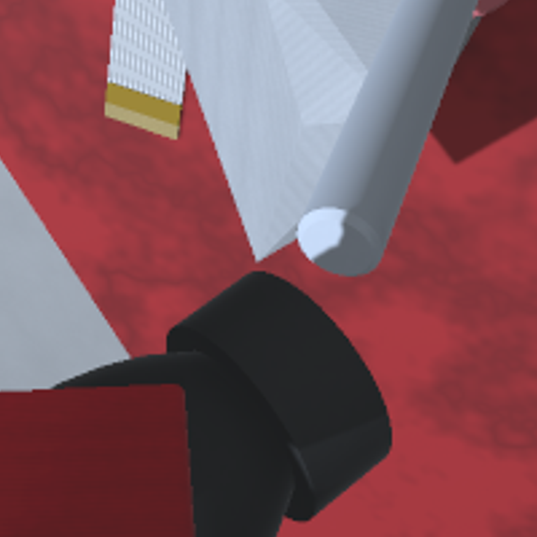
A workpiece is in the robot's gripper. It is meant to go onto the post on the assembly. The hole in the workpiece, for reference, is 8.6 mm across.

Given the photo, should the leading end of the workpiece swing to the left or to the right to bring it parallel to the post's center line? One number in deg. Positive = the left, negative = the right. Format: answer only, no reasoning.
27
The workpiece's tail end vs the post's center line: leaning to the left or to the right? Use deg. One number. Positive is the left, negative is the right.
27
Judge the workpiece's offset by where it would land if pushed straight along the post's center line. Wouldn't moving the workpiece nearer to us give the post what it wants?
No
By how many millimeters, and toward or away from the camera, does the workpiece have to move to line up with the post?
2.0 mm away from the camera.
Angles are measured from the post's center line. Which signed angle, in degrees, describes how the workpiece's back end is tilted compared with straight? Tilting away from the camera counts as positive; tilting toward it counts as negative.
+17°
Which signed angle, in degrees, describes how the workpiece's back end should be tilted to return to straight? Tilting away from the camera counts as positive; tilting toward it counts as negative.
-17°
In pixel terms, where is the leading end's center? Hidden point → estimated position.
(314, 363)
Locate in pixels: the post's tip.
(337, 247)
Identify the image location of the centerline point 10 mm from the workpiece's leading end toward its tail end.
(222, 434)
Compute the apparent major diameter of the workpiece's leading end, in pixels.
229
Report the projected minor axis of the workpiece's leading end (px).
81
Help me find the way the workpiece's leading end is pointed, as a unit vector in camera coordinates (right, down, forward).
[0.80, -0.46, 0.39]
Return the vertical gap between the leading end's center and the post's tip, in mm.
15.6
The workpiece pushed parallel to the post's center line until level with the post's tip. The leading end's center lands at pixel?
(362, 241)
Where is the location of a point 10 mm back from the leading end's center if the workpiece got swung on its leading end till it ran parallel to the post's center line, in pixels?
(278, 455)
